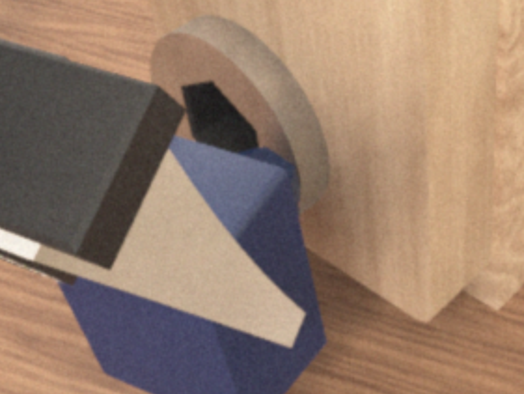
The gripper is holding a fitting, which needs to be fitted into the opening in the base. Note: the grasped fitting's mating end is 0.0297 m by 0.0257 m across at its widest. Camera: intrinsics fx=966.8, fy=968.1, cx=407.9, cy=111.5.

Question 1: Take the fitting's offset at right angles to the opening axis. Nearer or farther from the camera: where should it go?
farther
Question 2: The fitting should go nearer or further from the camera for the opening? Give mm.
Further, 15 mm.
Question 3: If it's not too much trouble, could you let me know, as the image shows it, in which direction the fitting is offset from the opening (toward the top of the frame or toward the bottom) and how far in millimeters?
Toward the bottom of the frame, 14 mm
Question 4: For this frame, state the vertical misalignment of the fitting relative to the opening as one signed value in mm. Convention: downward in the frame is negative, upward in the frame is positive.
-14 mm
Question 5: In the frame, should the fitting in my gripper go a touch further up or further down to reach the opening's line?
up
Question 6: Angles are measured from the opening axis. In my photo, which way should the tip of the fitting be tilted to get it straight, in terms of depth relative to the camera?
Toward the camera
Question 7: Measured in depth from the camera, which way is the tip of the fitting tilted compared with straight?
Away from the camera
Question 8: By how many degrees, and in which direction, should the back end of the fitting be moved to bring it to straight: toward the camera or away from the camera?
7°, away from the camera
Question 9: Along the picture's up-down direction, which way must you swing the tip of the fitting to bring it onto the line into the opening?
Downward
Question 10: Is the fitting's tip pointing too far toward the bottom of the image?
No
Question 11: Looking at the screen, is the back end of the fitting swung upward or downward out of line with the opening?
downward
